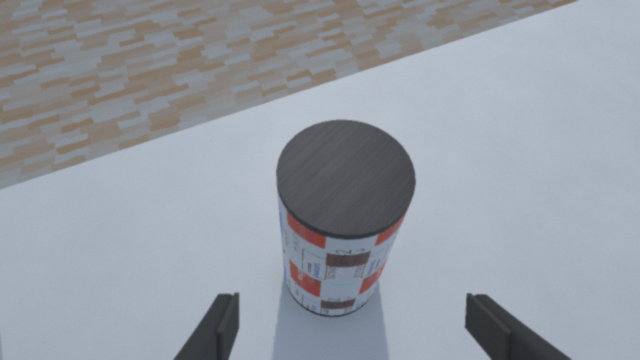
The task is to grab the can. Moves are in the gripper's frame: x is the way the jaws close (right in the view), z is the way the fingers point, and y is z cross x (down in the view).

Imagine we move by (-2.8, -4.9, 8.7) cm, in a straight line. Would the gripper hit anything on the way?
Yes.

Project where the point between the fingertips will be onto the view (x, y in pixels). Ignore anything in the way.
(283, 151)

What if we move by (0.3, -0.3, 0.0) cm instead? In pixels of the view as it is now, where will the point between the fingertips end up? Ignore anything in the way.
(361, 300)

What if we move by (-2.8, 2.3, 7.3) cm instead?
(280, 294)

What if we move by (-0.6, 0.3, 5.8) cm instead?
(326, 265)

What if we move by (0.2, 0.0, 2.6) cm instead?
(351, 283)

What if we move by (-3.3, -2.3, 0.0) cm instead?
(252, 242)

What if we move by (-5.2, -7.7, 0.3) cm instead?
(192, 71)

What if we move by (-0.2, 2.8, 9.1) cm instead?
(330, 291)

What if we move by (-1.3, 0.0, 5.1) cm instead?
(312, 263)
